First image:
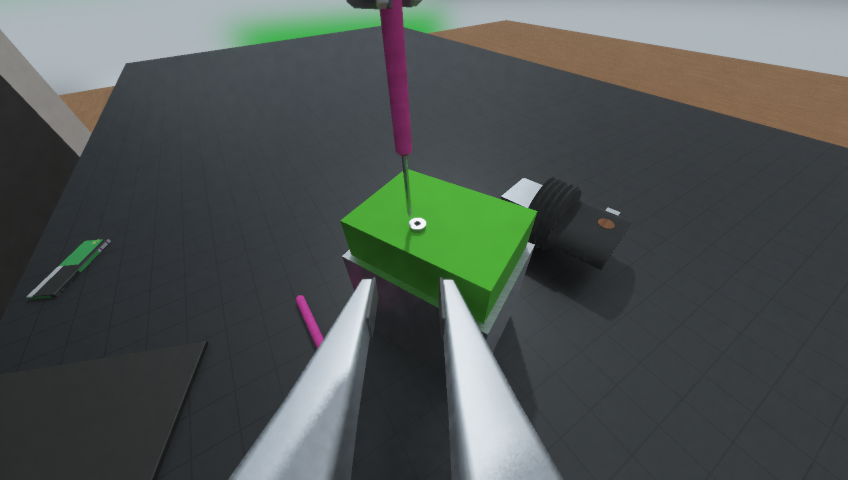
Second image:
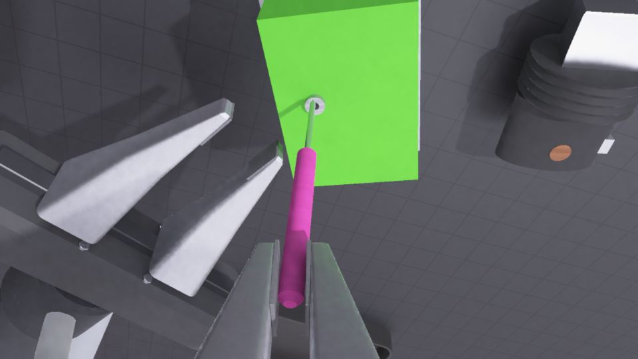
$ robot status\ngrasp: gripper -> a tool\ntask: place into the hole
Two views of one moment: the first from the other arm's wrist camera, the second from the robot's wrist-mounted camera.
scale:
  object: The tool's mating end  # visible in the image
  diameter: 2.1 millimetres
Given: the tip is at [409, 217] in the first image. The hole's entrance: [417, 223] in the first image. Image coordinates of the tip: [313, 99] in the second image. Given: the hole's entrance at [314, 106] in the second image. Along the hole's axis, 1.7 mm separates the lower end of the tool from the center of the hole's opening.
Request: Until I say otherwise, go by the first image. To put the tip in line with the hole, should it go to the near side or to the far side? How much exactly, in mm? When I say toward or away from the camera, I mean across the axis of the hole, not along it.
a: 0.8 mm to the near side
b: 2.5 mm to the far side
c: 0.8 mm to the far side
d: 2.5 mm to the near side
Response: d

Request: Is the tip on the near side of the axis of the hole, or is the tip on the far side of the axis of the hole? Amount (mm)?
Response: 2.5 mm to the far side
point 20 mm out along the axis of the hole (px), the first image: [414, 186]
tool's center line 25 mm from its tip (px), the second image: [308, 139]
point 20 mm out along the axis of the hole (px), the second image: [311, 137]
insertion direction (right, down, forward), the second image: [0.05, -0.66, 0.75]
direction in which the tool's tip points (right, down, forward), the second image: [0.05, -0.66, 0.75]
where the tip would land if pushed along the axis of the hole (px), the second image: [313, 97]
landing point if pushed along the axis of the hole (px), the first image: [410, 220]
